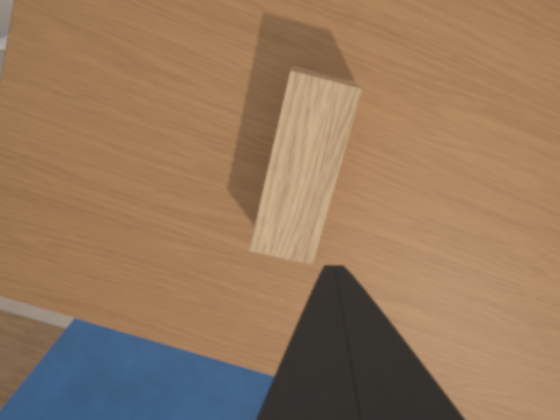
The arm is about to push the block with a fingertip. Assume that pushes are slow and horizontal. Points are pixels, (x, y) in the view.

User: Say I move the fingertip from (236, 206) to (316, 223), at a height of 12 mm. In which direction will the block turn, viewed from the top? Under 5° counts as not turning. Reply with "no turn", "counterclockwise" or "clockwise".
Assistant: counterclockwise
